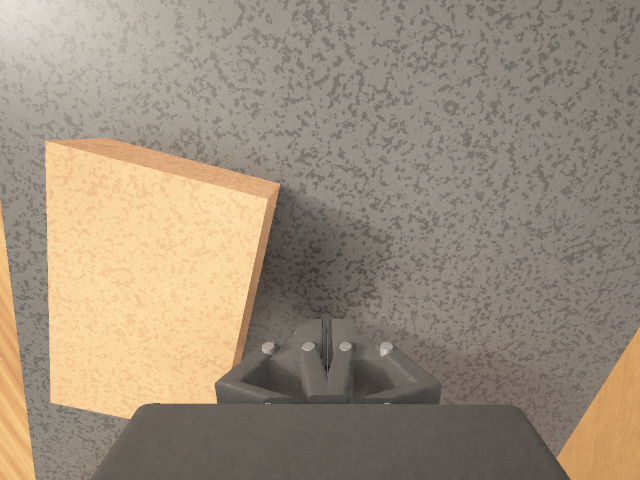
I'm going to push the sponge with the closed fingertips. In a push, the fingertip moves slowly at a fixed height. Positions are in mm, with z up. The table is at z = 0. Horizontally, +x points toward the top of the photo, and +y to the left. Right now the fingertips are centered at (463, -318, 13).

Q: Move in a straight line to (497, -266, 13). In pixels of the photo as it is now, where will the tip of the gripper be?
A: (202, 267)

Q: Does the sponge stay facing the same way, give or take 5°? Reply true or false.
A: false

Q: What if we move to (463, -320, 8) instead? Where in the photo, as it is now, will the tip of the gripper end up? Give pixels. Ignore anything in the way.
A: (331, 332)

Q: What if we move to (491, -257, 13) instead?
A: (185, 280)
